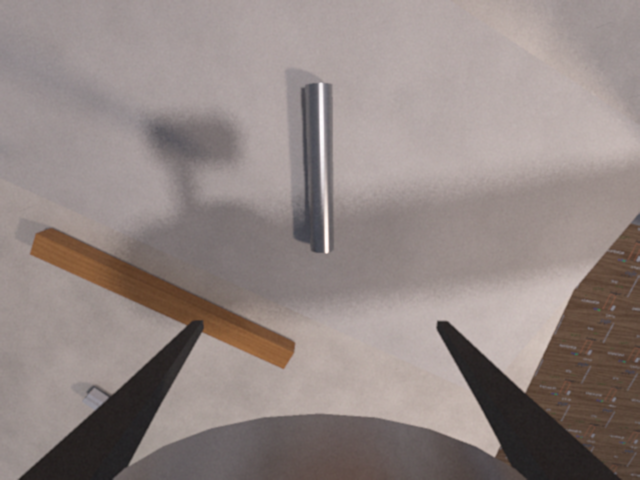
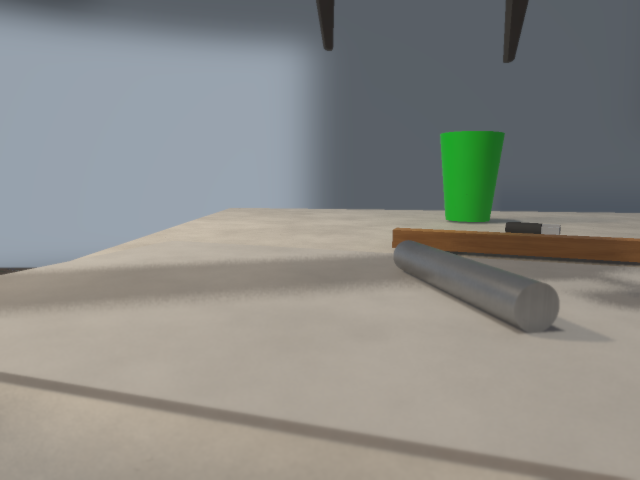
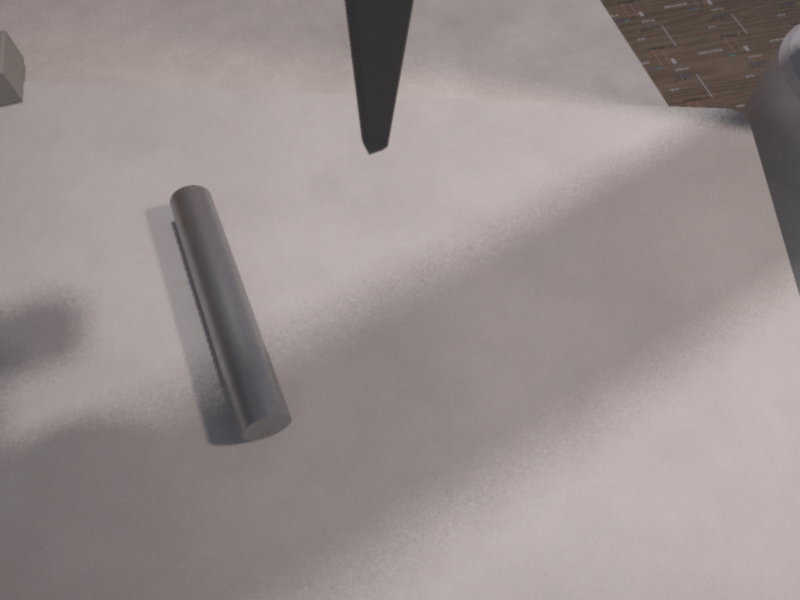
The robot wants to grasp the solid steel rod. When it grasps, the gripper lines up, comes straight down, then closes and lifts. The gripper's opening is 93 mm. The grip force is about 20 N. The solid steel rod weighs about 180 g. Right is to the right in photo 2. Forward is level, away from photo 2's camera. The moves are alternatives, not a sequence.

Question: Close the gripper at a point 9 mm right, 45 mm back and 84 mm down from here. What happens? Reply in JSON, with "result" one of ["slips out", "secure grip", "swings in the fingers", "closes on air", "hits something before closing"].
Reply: {"result": "closes on air"}

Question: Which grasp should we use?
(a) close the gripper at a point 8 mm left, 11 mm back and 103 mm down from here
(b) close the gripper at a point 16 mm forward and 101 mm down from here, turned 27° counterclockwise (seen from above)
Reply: (a)

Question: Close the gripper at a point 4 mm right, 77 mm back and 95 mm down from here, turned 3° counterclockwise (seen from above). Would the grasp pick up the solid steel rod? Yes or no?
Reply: No

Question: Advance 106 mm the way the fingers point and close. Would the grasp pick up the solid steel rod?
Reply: Yes.

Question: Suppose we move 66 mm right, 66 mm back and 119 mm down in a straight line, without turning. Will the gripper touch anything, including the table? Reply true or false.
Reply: true

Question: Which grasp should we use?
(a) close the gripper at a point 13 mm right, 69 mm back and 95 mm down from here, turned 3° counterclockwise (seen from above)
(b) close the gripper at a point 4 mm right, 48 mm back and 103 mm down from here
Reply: (b)
